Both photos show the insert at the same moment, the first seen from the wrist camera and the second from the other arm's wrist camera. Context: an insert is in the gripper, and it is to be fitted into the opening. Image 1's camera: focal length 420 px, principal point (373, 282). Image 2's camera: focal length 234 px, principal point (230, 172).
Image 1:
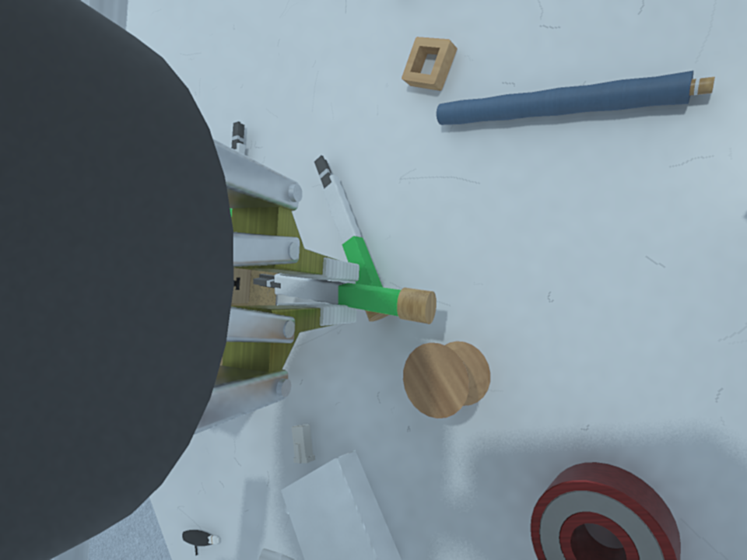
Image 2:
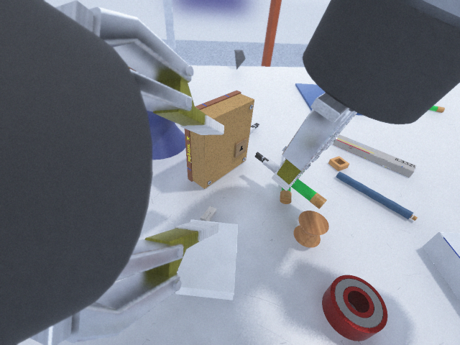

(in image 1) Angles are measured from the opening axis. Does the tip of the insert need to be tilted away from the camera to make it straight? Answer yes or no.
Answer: yes
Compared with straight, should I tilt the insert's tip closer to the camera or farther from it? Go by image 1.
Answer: Farther from the camera.
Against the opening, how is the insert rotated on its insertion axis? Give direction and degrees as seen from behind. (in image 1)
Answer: Anticlockwise 12°
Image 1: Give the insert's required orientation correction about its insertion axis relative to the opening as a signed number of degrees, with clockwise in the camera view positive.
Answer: 12°
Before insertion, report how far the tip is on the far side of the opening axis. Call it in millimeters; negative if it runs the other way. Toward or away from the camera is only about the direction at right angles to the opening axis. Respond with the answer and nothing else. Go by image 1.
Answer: -1.4
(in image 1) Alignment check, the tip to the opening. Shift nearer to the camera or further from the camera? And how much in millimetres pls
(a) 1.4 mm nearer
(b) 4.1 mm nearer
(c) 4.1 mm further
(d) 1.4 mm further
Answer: d
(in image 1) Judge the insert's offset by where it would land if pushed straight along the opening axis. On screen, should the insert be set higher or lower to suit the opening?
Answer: lower
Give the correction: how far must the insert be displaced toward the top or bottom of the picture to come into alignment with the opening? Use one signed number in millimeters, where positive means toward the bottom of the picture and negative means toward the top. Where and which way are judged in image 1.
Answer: +1.9 mm
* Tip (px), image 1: (257, 280)
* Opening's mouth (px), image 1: (234, 283)
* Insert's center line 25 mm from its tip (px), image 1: (305, 287)
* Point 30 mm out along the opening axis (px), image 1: (280, 286)
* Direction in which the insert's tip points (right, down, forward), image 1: [-0.86, -0.12, 0.50]
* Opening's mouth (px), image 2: (241, 148)
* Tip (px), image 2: (256, 153)
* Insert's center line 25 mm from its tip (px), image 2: (276, 168)
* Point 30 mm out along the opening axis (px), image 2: (265, 161)
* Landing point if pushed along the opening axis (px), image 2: (242, 146)
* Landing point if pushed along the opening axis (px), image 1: (232, 278)
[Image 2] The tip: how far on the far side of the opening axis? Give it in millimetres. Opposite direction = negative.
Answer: 0.5
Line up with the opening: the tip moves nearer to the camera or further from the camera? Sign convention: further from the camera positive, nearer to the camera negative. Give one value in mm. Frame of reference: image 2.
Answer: -0.5
